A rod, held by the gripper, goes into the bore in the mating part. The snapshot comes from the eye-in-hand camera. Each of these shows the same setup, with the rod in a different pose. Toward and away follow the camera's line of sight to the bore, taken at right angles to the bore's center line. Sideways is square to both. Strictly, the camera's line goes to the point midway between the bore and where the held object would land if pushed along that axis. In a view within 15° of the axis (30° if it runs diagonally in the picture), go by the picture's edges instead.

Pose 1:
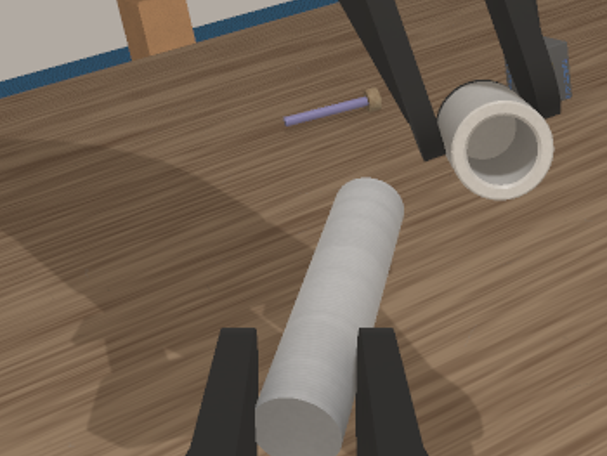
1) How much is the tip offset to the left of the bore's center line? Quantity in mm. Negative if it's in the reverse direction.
+26.1
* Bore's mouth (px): (503, 151)
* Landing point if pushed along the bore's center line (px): (368, 203)
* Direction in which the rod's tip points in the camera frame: [0.21, -0.50, 0.84]
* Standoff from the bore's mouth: 2.5 mm

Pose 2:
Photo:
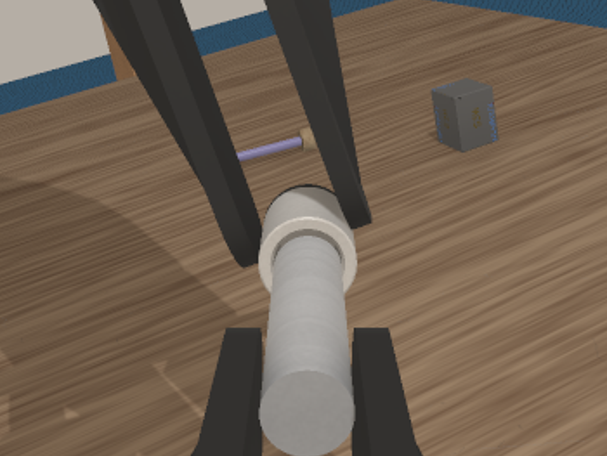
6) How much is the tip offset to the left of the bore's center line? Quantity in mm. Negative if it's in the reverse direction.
0.0
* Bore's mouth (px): (307, 264)
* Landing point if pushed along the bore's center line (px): (307, 264)
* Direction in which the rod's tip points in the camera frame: [-0.02, -0.24, 0.97]
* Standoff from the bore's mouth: 1.9 mm

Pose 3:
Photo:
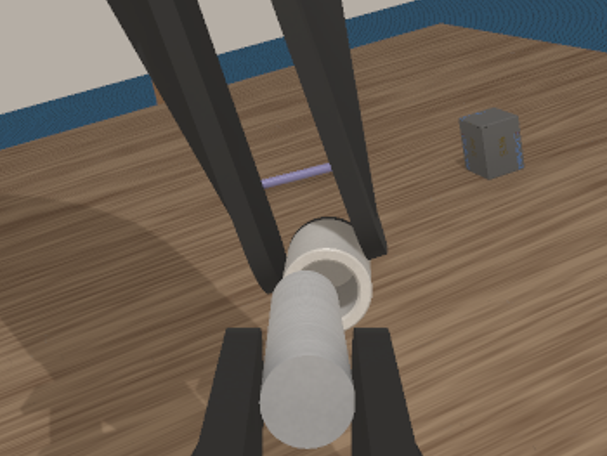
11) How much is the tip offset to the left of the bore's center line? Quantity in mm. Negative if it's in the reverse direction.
+4.0
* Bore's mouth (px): (326, 292)
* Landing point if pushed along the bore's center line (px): (308, 274)
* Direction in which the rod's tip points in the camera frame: [-0.03, -0.09, 1.00]
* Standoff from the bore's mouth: 16.0 mm

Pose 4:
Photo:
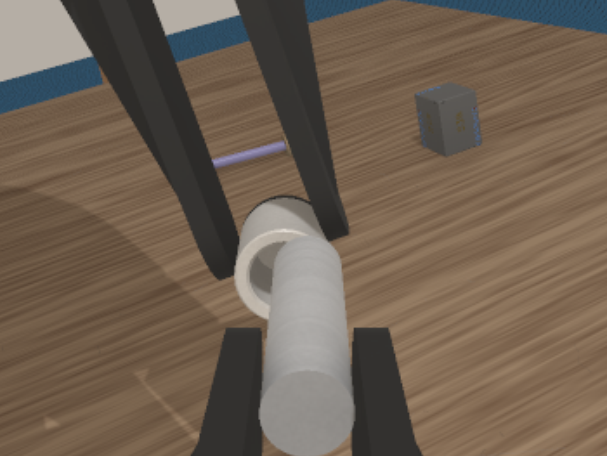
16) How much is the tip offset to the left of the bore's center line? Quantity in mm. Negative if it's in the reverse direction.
-4.4
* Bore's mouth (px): (284, 277)
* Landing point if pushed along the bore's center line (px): (307, 267)
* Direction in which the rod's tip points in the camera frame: [-0.02, -0.24, 0.97]
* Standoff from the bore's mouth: 0.2 mm
